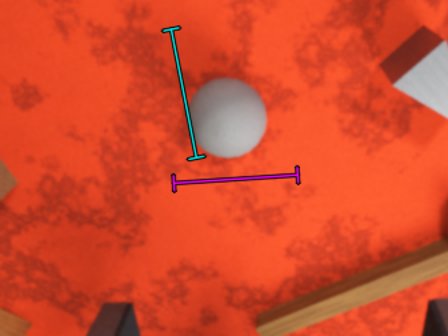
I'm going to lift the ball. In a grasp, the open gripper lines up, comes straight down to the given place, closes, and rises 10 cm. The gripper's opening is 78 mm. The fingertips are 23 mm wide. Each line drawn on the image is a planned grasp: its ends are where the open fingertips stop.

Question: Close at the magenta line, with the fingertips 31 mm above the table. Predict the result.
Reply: The fingers miss it, and close on air.
